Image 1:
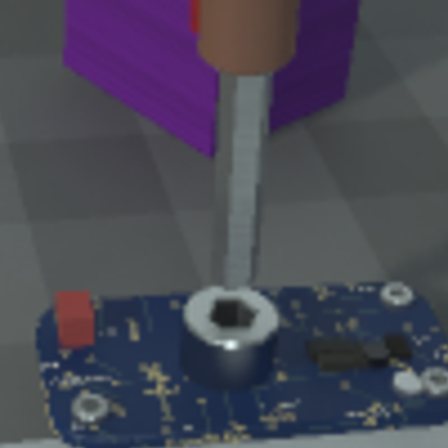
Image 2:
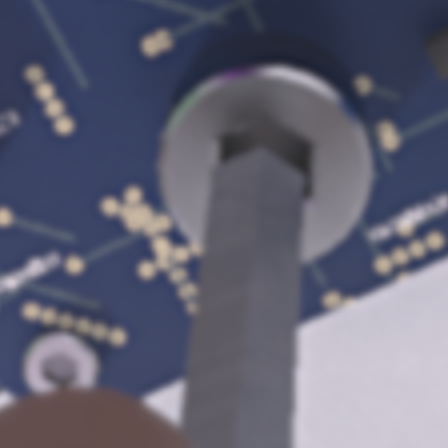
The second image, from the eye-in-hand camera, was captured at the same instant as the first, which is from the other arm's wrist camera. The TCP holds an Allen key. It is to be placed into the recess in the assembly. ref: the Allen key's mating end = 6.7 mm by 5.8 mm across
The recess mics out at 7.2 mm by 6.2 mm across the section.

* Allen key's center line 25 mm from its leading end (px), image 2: (238, 403)
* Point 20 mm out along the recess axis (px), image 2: (258, 290)
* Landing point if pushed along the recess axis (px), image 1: (230, 310)
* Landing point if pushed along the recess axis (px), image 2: (258, 162)
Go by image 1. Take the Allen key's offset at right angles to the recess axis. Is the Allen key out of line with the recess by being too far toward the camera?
No
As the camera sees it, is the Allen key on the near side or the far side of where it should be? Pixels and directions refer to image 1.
the far side
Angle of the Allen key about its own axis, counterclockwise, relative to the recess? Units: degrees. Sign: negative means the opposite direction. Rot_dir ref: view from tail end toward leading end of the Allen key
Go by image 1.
-3
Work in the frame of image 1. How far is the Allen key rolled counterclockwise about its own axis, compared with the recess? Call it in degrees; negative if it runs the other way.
-3
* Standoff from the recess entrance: 6 mm
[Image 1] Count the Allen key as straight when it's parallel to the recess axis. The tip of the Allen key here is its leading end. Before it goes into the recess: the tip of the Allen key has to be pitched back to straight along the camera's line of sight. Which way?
Toward the lens
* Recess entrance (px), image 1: (231, 313)
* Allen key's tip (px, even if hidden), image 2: (257, 192)
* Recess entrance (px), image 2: (265, 172)
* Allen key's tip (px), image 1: (233, 278)
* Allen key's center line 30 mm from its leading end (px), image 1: (244, 103)
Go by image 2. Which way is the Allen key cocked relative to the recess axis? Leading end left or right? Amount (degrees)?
Right, 1 degree
